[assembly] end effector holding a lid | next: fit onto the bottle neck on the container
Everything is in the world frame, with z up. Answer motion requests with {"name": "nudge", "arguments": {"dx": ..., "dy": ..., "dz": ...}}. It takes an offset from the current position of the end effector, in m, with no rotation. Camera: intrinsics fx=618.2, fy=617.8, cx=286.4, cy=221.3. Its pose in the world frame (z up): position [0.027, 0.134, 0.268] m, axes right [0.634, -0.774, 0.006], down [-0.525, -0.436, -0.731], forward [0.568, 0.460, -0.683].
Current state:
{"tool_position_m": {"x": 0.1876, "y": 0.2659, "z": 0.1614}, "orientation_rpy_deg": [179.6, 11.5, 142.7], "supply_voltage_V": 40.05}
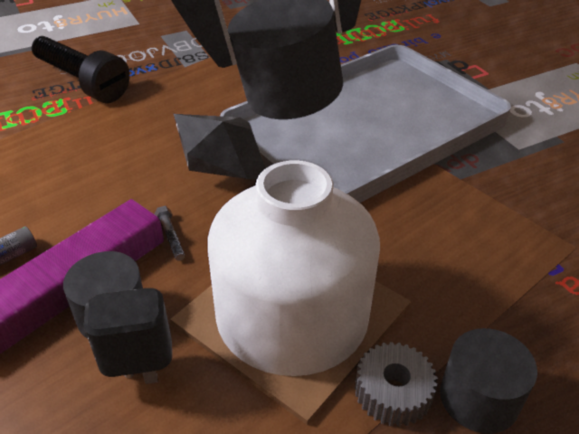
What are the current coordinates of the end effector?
{"x": 0.1876, "y": 0.2659, "z": 0.1614}

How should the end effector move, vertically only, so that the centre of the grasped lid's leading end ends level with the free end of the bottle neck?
{"name": "nudge", "arguments": {"dx": 0.0000, "dy": 0.0000, "dz": -0.0482}}
